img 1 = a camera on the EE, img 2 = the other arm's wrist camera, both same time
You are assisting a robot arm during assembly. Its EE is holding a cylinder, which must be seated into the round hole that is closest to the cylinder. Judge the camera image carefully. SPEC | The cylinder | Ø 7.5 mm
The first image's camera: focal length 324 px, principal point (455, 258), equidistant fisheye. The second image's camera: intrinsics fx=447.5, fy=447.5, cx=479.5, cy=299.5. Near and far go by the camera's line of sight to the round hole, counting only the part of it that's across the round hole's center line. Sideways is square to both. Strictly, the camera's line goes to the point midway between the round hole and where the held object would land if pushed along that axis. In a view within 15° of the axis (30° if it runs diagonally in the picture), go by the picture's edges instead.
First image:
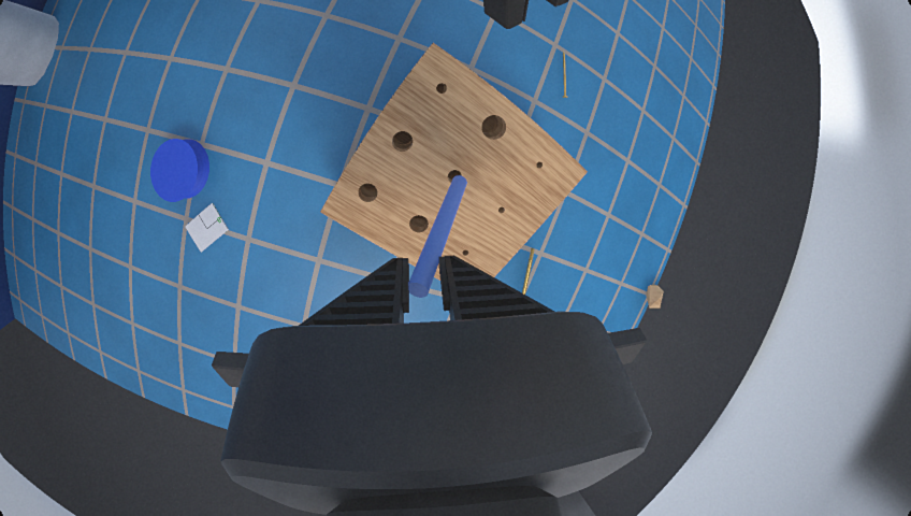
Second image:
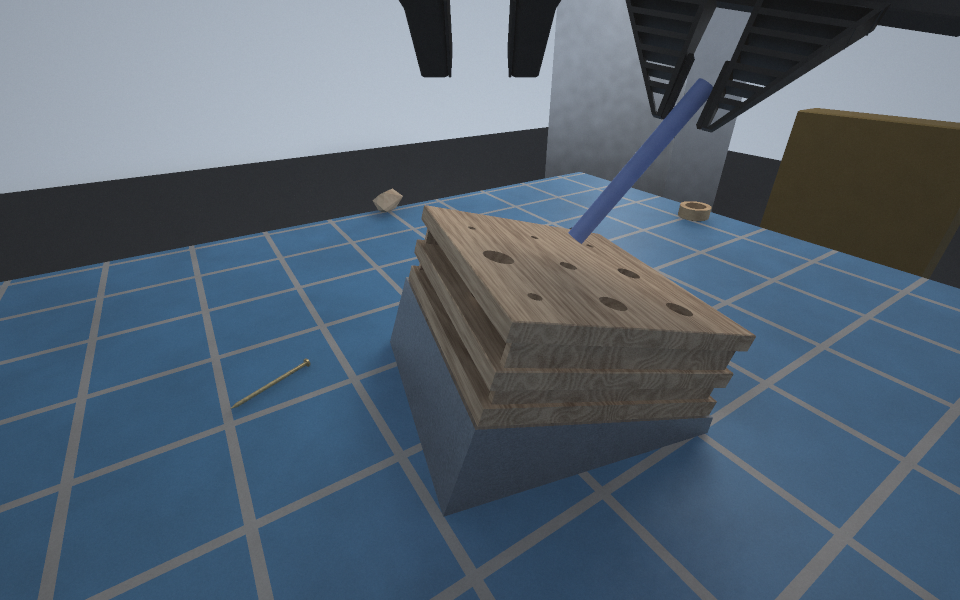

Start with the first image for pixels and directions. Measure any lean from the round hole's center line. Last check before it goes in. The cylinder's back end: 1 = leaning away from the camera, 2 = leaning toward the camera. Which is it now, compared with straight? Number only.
1
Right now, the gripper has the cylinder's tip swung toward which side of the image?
Right
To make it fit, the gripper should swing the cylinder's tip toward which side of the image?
Left
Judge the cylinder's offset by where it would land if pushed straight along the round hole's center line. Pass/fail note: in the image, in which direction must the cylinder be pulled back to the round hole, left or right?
Left
